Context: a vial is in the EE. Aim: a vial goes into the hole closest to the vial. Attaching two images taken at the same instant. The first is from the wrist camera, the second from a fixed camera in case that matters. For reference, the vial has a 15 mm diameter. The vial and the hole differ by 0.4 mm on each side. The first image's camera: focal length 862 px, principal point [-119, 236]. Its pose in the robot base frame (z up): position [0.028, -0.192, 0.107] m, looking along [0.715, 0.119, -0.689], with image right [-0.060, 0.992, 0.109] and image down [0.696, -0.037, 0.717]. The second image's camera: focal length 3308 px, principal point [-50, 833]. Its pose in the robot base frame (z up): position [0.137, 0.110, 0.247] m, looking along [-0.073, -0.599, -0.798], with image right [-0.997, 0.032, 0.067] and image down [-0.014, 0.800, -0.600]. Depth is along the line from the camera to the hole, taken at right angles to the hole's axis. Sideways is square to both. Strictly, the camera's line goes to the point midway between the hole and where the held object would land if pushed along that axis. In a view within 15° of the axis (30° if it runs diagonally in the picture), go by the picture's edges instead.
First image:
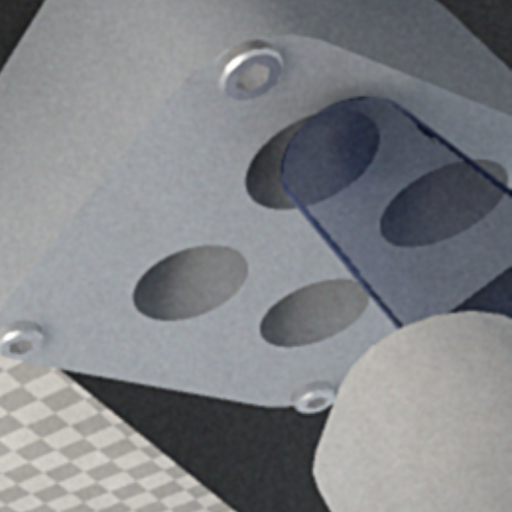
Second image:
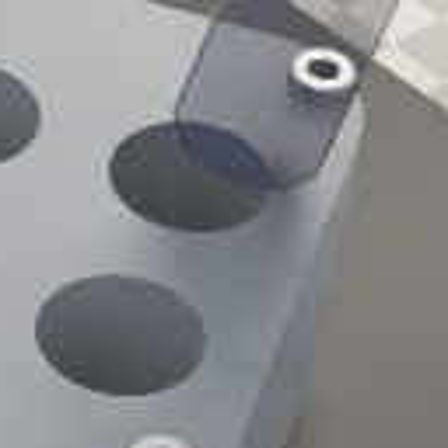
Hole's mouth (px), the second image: [190, 176]
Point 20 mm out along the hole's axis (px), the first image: [399, 289]
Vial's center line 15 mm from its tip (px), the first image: [415, 223]
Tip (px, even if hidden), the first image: [345, 154]
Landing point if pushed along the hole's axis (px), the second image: [237, 178]
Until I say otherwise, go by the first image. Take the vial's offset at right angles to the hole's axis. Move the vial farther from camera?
Yes
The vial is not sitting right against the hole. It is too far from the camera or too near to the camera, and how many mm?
Too near to the camera, by 3.1 mm.
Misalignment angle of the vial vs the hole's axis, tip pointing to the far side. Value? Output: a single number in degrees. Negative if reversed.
15.0
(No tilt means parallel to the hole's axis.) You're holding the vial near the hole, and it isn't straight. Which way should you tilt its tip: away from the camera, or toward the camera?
toward
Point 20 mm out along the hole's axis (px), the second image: [218, 9]
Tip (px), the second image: [243, 146]
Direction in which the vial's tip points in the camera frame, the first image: [0.00, -0.52, 0.85]
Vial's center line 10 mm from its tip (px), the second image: [282, 59]
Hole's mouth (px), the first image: [311, 162]
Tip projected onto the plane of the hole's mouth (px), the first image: [328, 132]
